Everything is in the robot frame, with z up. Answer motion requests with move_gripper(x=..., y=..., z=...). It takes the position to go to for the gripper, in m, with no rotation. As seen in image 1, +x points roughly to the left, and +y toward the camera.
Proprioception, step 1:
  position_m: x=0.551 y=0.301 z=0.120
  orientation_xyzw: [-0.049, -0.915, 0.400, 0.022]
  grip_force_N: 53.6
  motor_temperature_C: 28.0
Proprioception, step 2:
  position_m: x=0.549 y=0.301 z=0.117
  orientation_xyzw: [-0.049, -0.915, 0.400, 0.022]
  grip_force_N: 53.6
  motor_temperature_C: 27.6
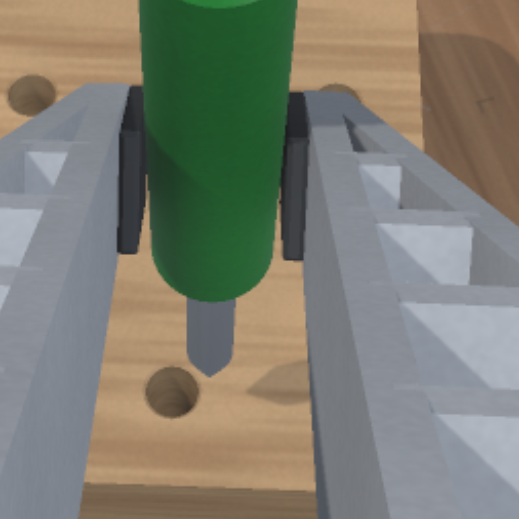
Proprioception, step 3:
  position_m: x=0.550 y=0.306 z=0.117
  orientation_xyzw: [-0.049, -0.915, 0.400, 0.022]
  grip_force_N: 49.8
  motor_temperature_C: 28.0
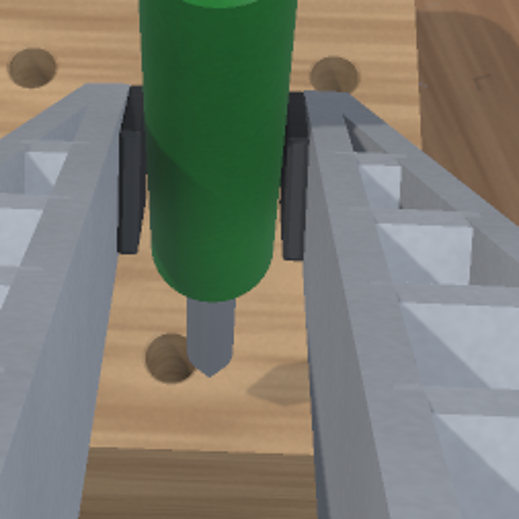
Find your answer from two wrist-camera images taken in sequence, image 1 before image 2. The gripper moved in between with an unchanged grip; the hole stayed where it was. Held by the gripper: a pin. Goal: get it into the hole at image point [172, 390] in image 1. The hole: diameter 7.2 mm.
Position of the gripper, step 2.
x=0.549 y=0.301 z=0.117

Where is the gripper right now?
x=0.550 y=0.306 z=0.117

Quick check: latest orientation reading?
[-0.049, -0.915, 0.400, 0.022]
